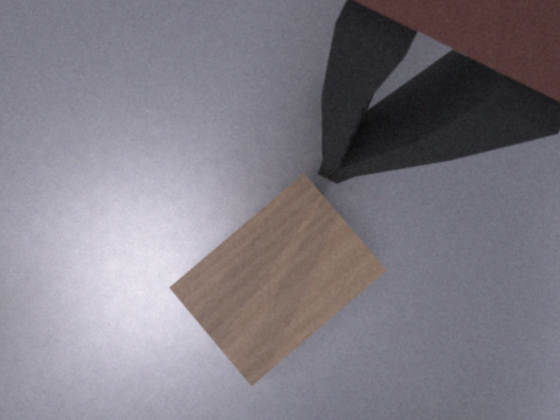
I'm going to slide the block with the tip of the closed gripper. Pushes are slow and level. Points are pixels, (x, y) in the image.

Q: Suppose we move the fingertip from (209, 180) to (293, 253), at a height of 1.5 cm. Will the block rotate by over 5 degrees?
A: Yes
